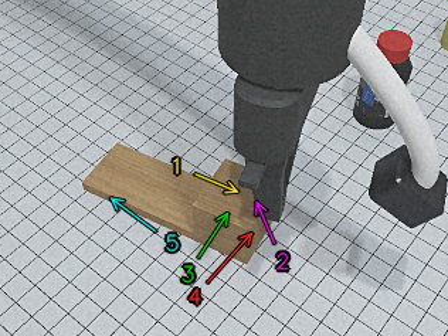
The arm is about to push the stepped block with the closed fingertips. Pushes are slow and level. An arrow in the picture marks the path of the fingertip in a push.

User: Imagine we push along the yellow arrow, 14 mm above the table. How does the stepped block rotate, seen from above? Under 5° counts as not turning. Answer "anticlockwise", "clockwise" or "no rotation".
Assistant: clockwise
